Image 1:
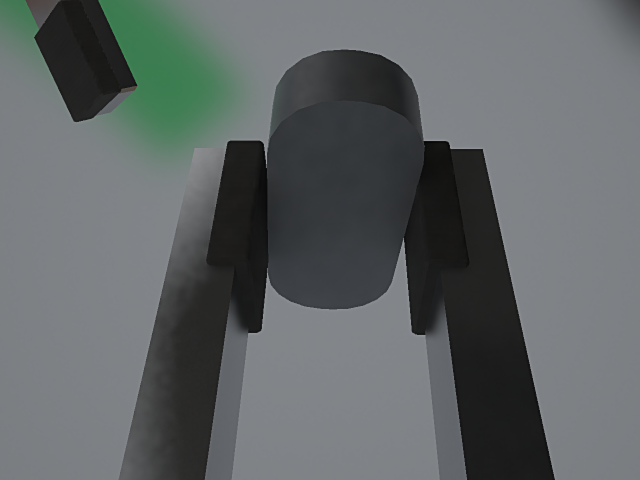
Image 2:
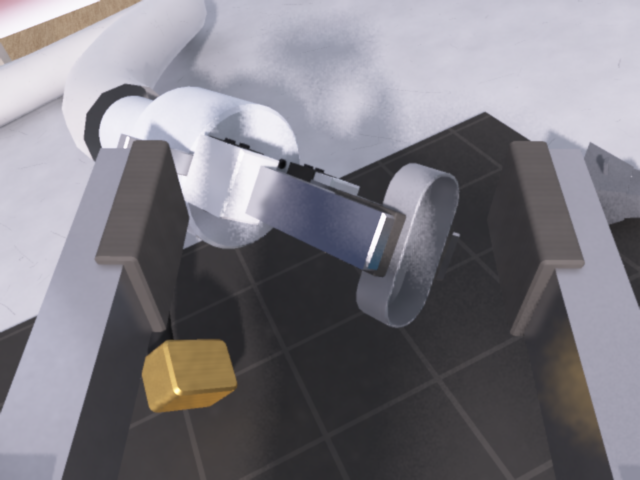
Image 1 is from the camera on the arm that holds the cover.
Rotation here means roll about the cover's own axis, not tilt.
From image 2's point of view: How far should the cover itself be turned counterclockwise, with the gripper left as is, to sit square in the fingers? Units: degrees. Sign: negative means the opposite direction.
-4.5

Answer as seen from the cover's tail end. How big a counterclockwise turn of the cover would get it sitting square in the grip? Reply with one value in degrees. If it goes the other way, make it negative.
4.5
